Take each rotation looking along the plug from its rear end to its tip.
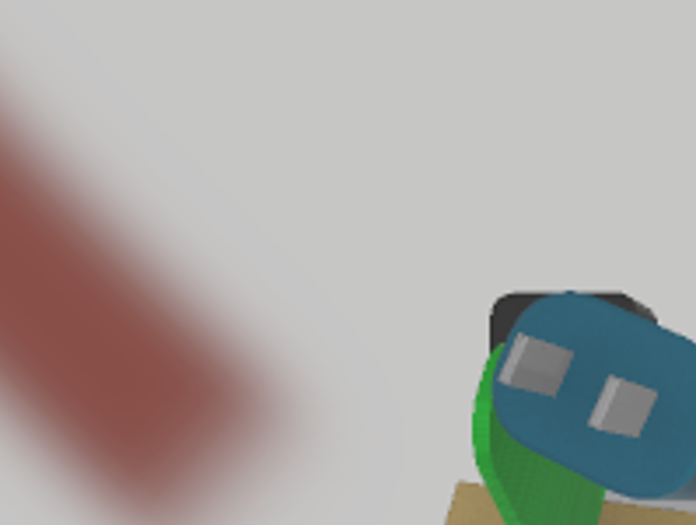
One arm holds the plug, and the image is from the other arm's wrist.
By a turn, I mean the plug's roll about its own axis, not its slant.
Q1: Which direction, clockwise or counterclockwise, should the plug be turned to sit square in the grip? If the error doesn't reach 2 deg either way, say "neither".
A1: Clockwise
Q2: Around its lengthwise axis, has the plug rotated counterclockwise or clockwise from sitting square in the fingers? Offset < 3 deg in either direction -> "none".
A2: Counterclockwise
